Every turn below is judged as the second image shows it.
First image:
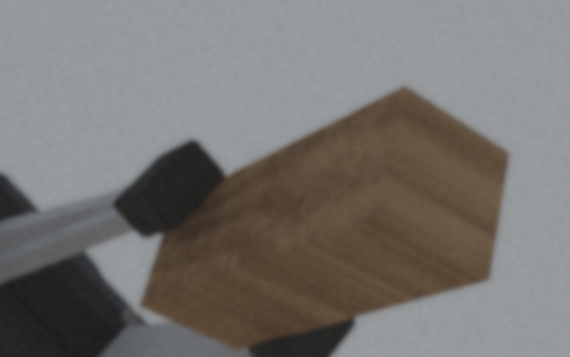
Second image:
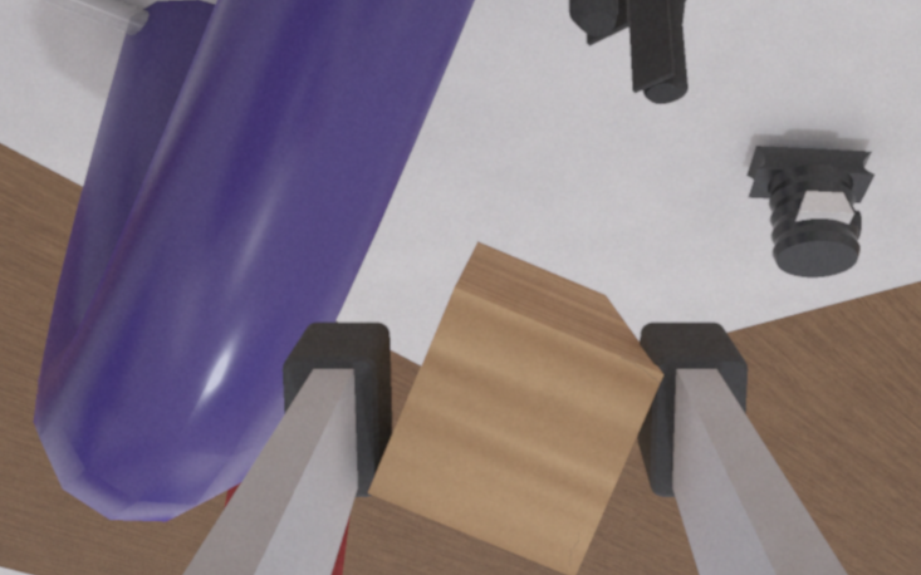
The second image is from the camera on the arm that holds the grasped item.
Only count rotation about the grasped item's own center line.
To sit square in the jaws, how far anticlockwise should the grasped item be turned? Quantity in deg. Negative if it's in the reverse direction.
22.8
